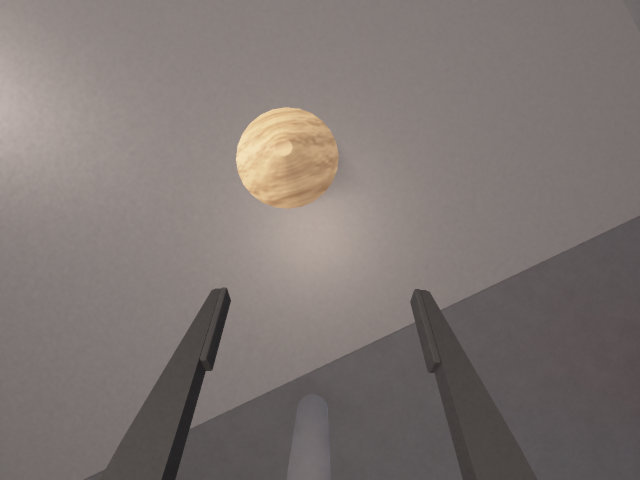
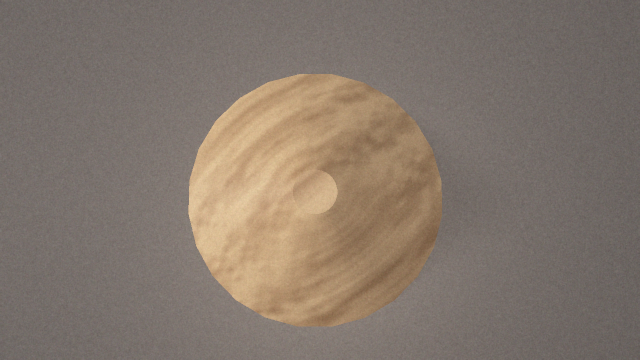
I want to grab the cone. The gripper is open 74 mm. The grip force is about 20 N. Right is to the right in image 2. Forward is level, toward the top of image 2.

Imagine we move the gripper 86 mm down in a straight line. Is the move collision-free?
Yes.
